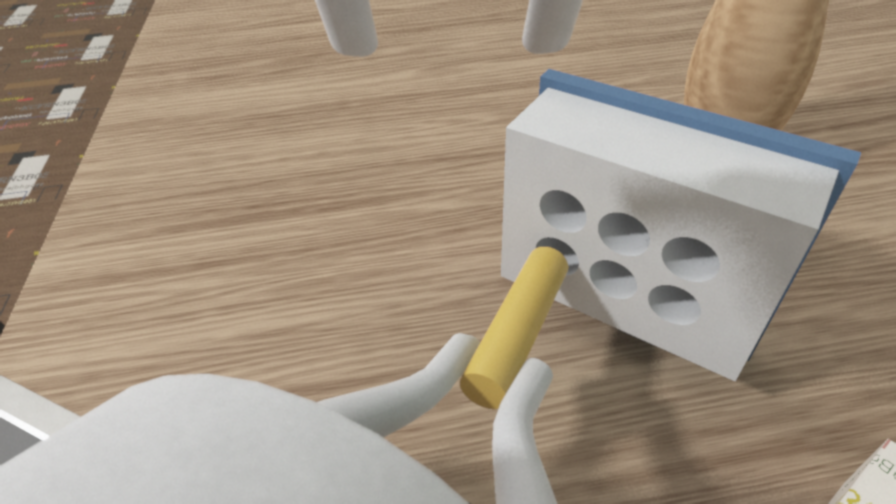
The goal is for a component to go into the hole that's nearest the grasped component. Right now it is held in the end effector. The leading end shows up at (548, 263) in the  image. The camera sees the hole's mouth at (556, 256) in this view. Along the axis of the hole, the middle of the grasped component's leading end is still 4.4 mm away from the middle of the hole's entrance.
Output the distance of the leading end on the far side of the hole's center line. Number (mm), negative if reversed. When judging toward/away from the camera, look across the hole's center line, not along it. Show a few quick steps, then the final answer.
Leading end at (548, 263), hole at (556, 256)
Gap along the axis ≈ 4.4 mm
Pushed straight in, it lands at (555, 254)
Its miss has a component of 1.4 px nearer to the camera
Scale that way ≈ 2.34 px/mm
Offset = 1.4 / 2.34 = 0.6 mm
=> -0.6
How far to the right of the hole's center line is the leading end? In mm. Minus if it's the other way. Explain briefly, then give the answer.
Leading end at (548, 263), hole at (556, 256)
Gap along the axis ≈ 4.4 mm
Pushed straight in, it lands at (555, 254)
Its miss has a component of 2.6 px to the left
Scale that way ≈ 3.56 px/mm
Offset = 2.6 / 3.56 = 0.7 mm
=> -0.7
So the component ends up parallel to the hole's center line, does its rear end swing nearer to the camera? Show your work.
If it were straight, the component would be seen about 50° from end-on
It's seen about 42° from end-on
Its rear end leans 50 - 42 = 8° nearer to the camera, so its leading end points further from the camera
=> no
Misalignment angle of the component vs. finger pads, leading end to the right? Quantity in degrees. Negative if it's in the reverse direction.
0
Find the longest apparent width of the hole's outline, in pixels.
48 px
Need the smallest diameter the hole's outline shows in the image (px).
32 px
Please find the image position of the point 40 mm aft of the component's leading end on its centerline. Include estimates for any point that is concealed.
(495, 366)
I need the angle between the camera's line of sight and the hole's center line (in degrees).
49 degrees
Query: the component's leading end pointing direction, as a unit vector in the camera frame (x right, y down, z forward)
[0.42, -0.58, 0.69]
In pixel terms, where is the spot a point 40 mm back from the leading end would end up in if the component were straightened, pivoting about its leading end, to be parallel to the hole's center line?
(471, 364)
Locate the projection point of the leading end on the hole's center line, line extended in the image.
(549, 266)
